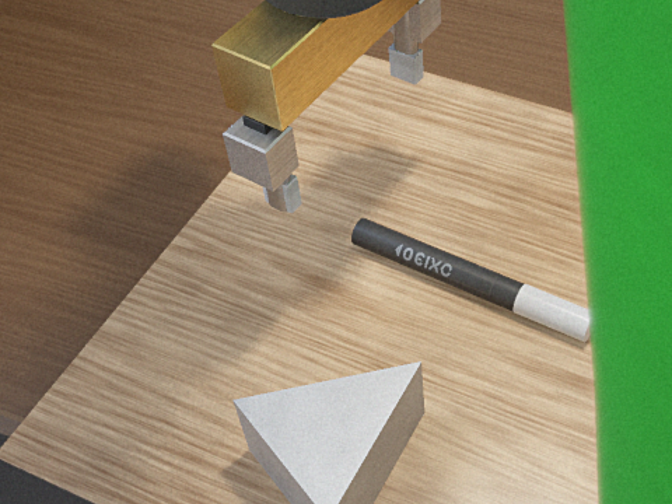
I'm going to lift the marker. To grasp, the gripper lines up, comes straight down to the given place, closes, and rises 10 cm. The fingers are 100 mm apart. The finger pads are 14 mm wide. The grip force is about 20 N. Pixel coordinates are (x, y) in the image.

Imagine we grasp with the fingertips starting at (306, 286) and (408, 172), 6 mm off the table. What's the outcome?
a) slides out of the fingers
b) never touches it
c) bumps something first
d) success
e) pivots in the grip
d
